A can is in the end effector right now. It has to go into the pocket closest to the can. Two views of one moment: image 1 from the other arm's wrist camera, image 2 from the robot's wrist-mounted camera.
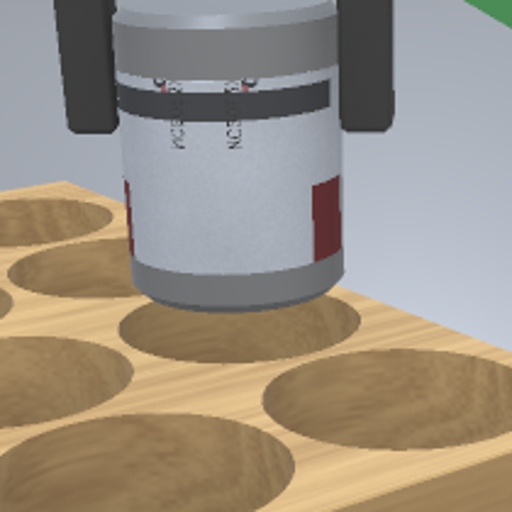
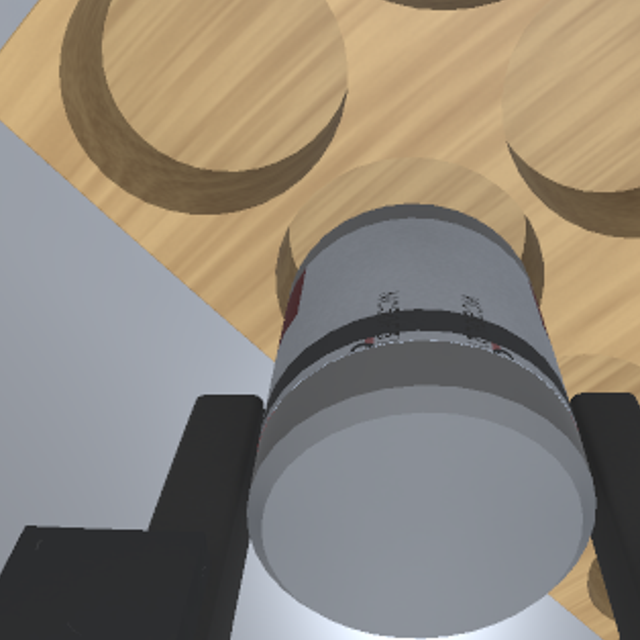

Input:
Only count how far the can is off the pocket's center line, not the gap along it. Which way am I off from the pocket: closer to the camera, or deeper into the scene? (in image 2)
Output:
Deeper into the scene.
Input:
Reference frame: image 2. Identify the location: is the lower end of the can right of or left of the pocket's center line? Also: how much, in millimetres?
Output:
left, 0.1 mm
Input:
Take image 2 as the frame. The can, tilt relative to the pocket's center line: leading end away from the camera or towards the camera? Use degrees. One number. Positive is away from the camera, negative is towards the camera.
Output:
0
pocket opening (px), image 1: [239, 322]
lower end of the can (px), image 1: [238, 283]
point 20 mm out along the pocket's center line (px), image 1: [235, 224]
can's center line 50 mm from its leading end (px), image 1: [226, 22]
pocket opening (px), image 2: [410, 285]
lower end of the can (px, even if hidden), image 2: [411, 313]
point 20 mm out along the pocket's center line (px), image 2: [413, 345]
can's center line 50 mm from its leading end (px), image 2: [421, 520]
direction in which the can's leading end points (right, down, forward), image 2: [-0.01, -0.59, 0.81]
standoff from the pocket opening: 7.7 mm
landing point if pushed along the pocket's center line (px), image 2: [410, 291]
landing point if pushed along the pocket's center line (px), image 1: [240, 320]
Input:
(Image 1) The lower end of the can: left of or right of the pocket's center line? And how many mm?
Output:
right, 0.2 mm
